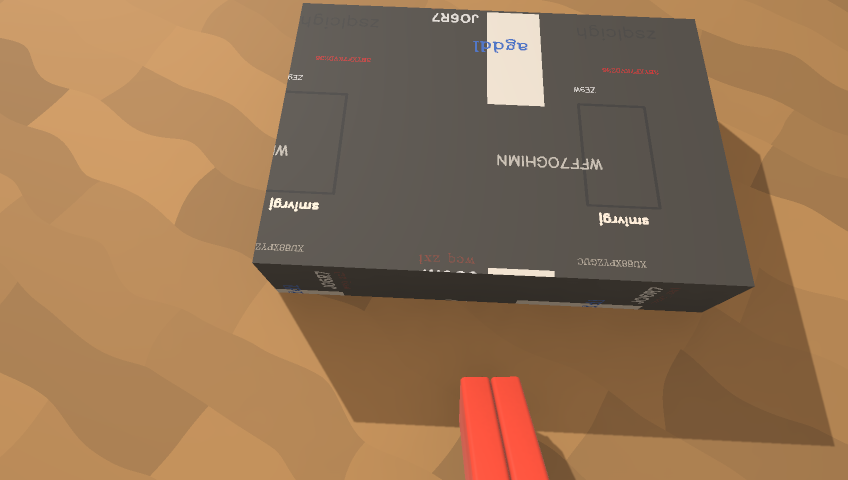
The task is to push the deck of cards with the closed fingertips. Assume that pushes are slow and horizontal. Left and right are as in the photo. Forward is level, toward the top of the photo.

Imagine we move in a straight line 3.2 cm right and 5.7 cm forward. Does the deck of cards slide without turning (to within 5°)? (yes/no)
no

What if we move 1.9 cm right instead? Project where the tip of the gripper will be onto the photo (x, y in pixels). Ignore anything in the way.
[583, 395]
